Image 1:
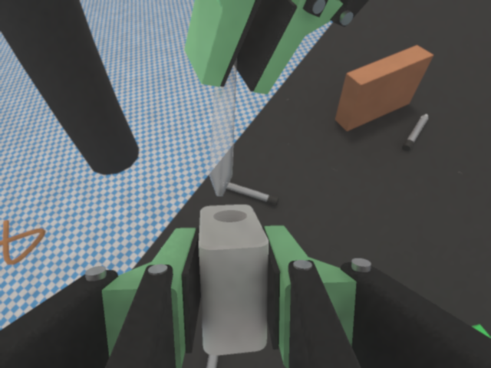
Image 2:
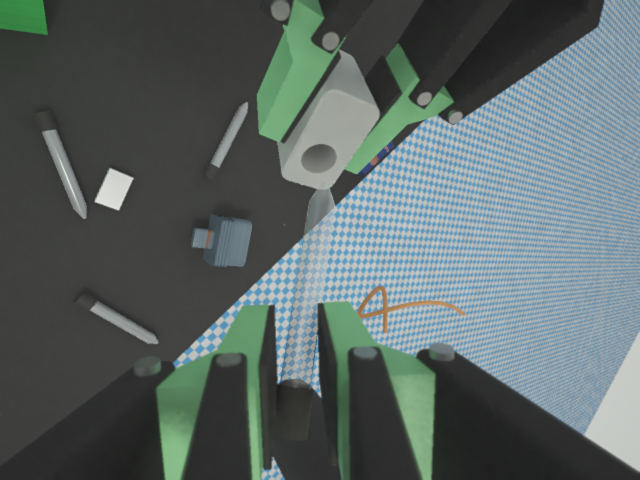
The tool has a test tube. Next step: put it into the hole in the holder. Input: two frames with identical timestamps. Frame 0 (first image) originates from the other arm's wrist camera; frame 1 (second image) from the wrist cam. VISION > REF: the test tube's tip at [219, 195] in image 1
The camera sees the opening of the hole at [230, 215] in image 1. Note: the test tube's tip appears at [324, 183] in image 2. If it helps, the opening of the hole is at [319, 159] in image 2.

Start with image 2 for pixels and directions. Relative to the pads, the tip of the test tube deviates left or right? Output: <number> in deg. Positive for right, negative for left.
11
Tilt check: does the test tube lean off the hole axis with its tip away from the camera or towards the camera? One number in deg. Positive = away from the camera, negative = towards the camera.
-17
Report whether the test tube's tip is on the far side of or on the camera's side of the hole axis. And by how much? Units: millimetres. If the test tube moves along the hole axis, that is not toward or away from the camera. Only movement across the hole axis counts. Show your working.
Image 2: tip at [324, 183], hole at [319, 159]
Image 1: tip at [219, 195], hole at [230, 215]
Let g be the gap along the axis, d the offset away from image 2's camera, and s the offset to the right in image 2
s ≈ -0.1 mm
In image 2 it looks 8.4 mm out along the axis: 0.63 g + 0.78 d = 8.4
In image 1 it looks 7.5 mm out along the axis: 0.94 g + 0.26 d - 0.25 s = 7.5
Solving: g = 6.4 mm, d = 5.6 mm
Answer: 5.6 mm to the far side
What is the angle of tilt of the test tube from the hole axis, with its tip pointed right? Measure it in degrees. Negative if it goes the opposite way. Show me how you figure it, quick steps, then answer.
Tip at [324, 183]
50 mm back along its center line: [303, 331]
If it were straight, that would be at [357, 313]
The difference has a component of 60.7 px left
At about 3.6 px/mm, that's 60.7 / 3.6 = 16.9 mm
Its tail end leans asin(16.9 / 50) = 20° that way, so its tip points right
Answer: 20
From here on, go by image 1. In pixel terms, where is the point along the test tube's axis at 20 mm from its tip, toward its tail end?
[222, 145]
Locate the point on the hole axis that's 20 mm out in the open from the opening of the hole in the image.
[229, 161]
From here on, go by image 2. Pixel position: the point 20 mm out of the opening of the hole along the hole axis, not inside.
[329, 199]
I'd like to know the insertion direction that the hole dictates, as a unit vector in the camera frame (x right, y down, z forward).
[-0.15, -0.75, 0.64]
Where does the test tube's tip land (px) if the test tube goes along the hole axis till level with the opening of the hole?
[321, 171]
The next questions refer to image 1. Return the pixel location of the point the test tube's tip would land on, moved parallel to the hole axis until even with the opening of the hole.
[220, 212]
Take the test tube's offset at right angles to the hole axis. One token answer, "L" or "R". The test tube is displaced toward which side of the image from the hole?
L
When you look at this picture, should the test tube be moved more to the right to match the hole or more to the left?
right
